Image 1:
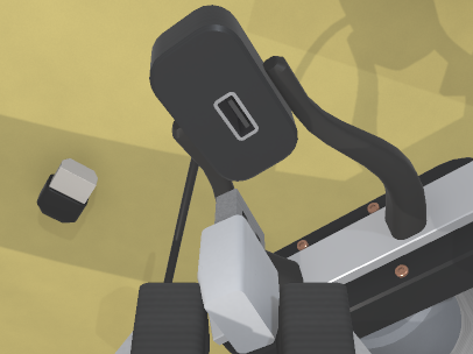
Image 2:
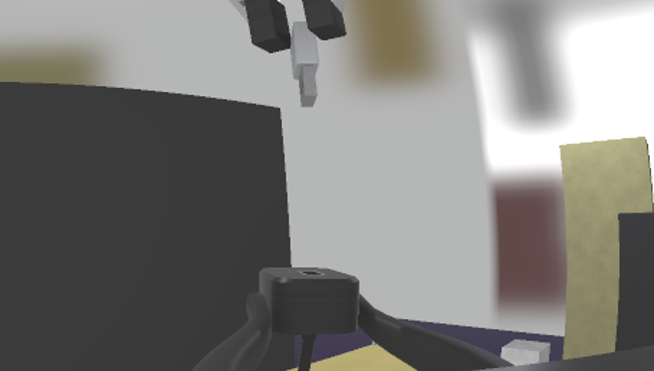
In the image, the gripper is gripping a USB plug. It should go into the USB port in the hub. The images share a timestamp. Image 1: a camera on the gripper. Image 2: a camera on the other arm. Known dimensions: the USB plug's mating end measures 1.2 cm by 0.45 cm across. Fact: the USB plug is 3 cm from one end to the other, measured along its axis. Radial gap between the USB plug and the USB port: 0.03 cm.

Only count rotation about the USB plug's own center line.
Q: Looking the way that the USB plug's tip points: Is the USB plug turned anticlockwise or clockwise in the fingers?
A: anticlockwise
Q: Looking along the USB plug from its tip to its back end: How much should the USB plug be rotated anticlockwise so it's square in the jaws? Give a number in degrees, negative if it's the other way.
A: 27
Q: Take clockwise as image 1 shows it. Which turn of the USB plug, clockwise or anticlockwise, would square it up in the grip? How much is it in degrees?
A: clockwise, 27°
